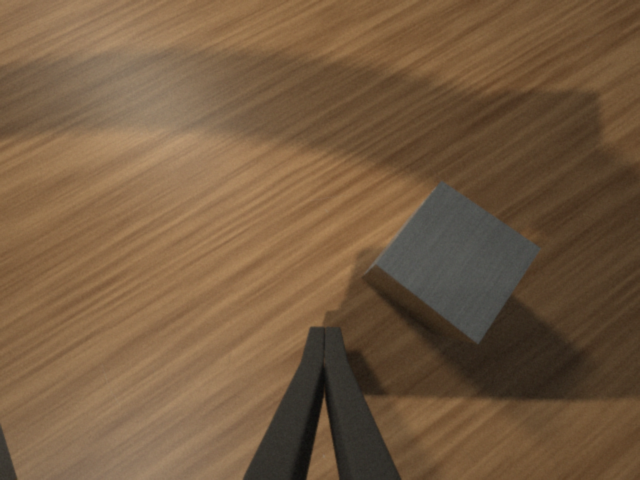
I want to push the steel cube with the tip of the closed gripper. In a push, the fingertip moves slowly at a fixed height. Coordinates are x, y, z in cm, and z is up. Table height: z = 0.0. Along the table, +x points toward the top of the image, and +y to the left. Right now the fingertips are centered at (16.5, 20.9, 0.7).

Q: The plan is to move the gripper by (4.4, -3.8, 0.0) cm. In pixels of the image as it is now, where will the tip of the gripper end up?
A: (395, 257)

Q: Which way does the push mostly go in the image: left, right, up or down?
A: up

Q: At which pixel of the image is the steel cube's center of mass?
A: (435, 265)

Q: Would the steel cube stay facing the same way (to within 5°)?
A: No.
